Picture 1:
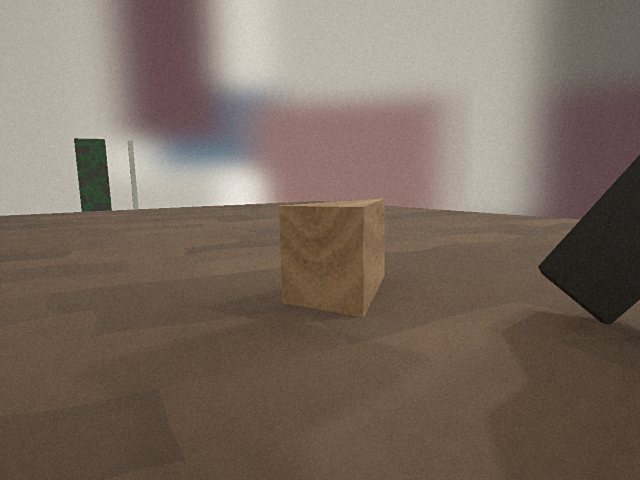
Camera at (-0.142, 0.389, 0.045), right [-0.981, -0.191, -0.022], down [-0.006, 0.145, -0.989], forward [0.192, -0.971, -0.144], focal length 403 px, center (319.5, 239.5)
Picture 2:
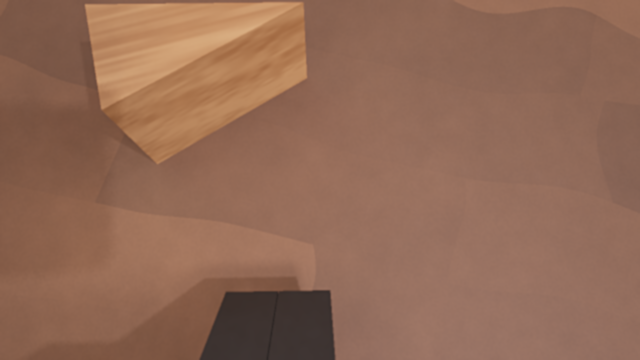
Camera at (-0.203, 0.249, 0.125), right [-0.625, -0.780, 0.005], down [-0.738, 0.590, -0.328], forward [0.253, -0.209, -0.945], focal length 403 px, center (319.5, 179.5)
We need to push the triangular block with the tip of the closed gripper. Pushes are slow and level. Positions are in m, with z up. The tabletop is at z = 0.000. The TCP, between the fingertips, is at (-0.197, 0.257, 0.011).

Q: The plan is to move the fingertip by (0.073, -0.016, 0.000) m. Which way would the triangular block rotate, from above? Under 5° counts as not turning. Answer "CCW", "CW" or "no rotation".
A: CW
